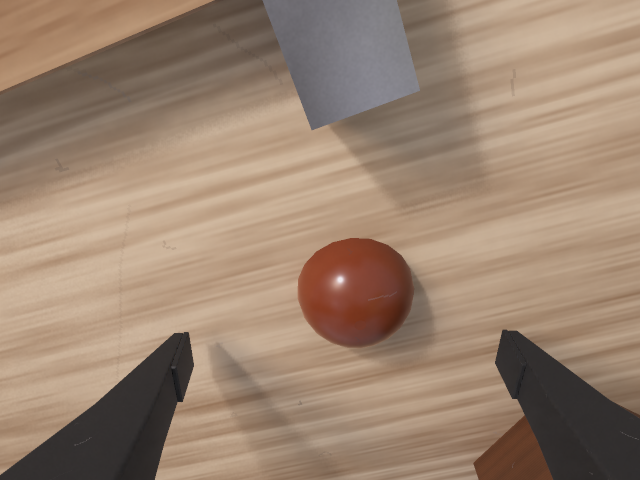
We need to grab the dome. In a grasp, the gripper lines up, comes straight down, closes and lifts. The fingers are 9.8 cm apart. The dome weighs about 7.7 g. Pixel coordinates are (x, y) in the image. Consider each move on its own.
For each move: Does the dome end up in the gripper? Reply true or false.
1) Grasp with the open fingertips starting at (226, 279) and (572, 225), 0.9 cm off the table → false
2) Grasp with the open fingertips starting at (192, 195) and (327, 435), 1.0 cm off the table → false
